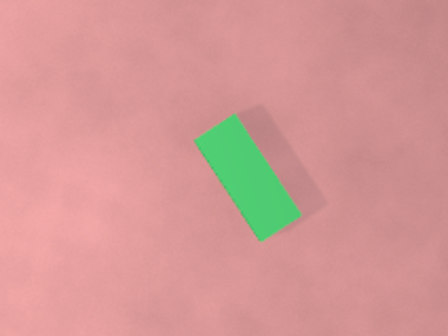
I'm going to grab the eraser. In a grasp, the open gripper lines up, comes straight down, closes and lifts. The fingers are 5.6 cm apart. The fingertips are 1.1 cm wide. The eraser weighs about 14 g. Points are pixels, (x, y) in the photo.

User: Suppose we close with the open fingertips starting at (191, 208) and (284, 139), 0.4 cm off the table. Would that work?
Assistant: Yes.
